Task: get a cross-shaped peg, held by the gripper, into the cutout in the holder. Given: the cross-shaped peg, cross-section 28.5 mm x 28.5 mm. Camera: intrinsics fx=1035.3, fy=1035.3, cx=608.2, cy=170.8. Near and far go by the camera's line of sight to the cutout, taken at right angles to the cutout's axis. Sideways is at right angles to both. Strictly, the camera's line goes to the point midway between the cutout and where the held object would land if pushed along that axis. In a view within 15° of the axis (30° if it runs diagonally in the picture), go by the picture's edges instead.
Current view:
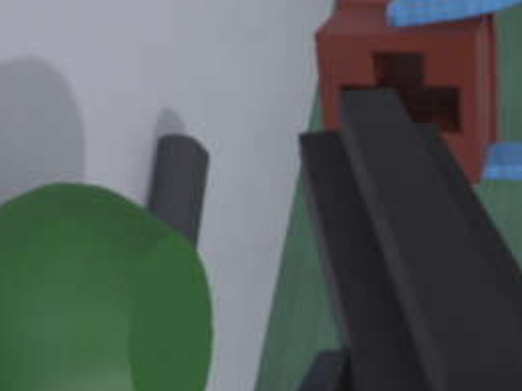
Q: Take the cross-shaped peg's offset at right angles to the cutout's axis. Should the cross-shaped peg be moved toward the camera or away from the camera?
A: away from the camera
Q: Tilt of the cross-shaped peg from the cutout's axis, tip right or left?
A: left
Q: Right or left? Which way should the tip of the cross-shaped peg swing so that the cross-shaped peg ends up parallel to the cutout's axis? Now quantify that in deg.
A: right, 17°
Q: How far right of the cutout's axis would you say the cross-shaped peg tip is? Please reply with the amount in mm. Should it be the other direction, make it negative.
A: -1.5
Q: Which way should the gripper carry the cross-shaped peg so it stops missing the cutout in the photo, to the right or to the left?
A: It should carry it to the right.
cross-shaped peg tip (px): (368, 152)
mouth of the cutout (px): (399, 111)
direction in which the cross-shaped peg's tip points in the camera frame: [-0.34, -0.38, 0.86]
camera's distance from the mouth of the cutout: 25.9 cm
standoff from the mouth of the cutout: 33.0 mm
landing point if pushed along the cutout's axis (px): (397, 103)
